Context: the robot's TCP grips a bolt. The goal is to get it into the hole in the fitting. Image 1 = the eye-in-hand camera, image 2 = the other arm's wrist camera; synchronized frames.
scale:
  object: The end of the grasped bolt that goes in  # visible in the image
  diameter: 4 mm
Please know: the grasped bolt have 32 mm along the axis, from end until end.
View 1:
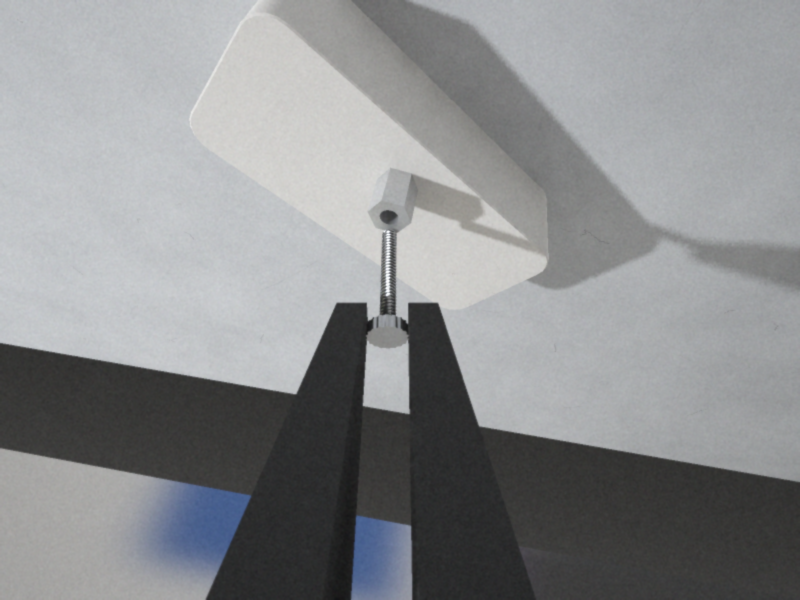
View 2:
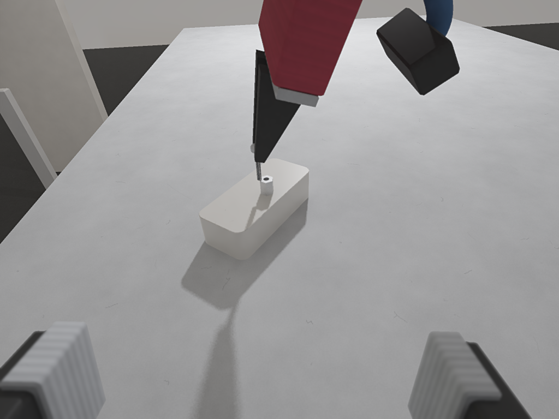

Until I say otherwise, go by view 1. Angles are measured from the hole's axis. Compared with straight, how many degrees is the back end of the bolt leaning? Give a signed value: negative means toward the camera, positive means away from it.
-2°
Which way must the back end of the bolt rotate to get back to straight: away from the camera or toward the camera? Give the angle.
Away from the camera, 2°
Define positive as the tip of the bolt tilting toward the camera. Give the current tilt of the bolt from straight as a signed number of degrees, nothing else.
-2
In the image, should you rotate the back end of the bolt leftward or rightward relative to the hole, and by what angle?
Leftward, 9°
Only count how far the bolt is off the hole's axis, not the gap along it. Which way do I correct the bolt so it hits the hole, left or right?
left
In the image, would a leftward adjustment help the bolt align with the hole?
Yes
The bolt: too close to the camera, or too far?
Too far
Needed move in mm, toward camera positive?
5.4 mm
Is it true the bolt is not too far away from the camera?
No
